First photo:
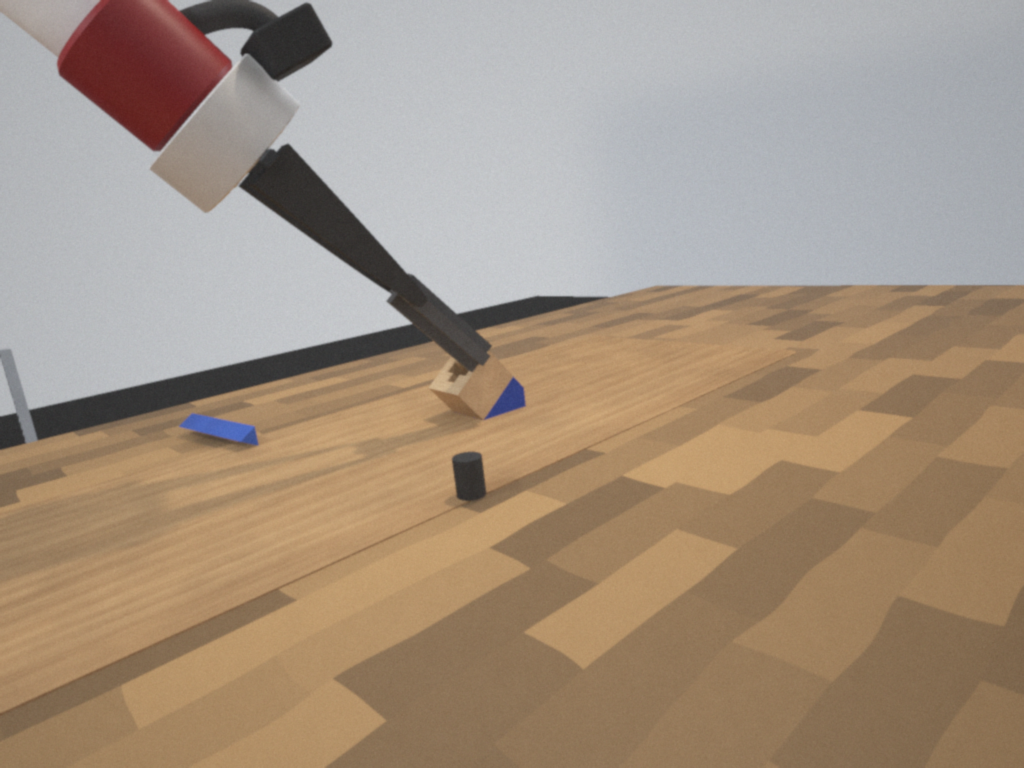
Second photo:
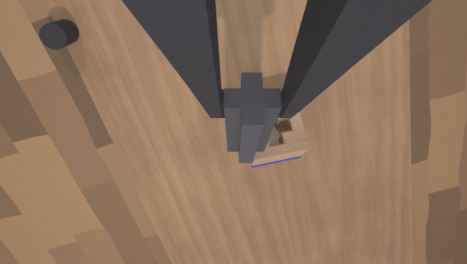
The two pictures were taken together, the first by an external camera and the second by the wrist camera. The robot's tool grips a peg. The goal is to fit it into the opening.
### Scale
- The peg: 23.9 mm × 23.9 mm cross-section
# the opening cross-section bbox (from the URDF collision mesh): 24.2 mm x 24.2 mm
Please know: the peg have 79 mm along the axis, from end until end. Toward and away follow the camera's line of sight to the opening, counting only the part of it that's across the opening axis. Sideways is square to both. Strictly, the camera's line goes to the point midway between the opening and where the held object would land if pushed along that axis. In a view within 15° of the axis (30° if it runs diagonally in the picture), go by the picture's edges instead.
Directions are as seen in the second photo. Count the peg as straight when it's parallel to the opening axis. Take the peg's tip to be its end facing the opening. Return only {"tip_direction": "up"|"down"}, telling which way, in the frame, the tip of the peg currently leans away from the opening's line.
{"tip_direction": "down"}

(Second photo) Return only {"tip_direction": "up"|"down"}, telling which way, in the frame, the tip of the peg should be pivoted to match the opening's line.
{"tip_direction": "up"}

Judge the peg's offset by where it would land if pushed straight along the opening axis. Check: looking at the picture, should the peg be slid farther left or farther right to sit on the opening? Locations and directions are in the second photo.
Farther right

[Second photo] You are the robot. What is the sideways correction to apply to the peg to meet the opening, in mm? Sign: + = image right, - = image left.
+18.6 mm

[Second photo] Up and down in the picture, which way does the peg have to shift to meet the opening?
Up

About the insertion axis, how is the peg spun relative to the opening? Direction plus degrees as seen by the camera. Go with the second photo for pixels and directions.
CW 11°

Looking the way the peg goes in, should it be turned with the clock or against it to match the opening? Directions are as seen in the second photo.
Against it

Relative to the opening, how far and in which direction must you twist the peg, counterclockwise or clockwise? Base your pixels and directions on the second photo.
Twist it 11° counterclockwise.

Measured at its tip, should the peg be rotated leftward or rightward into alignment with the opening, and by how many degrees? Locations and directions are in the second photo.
Rightward, 4°

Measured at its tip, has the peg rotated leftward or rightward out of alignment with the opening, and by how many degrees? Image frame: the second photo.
Leftward, 4°

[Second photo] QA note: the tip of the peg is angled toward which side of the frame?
Left
